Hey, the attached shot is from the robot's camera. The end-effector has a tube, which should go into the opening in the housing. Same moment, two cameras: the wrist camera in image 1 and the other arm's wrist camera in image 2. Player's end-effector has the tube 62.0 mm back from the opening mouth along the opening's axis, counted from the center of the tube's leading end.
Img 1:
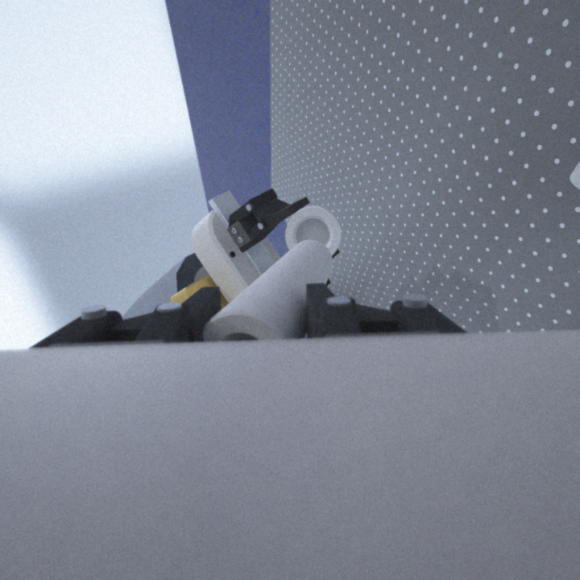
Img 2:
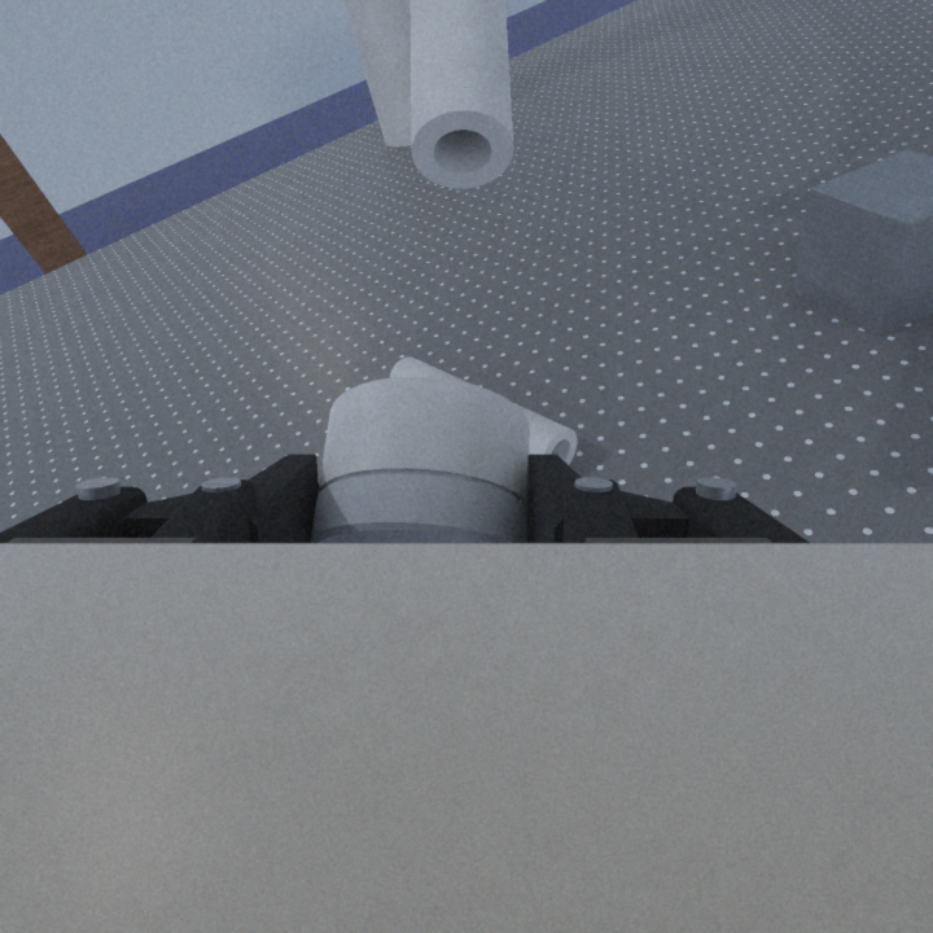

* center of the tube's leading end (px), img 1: (310, 262)
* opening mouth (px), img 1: (313, 235)
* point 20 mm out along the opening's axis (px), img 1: (313, 240)
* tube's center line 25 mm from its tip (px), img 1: (301, 273)
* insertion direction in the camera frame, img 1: [0.04, -0.28, 0.96]
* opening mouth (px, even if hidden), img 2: (430, 427)
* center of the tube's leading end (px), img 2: (462, 152)
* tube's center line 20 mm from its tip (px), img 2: (460, 75)
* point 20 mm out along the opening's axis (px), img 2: (438, 334)
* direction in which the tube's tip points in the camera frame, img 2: [0.03, 0.97, -0.24]
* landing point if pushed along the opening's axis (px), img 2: (442, 415)
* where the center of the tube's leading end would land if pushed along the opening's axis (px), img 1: (308, 243)
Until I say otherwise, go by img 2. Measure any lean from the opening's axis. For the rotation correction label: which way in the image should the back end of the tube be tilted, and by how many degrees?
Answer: Right, 5°
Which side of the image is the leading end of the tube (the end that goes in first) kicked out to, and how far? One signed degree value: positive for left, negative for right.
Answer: -5°
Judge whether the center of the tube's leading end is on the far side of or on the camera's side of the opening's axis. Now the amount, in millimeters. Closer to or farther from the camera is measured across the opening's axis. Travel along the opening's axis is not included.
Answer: 5.2 mm to the camera's side
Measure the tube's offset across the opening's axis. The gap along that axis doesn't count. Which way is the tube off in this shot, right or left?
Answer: It's off to the right.
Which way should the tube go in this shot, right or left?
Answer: It should go left.
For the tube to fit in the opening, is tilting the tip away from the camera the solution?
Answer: No
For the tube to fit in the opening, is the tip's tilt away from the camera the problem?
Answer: Yes
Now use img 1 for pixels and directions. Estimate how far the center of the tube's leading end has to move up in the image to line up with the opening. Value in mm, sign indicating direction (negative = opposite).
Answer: +4.7
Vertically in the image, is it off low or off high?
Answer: Low
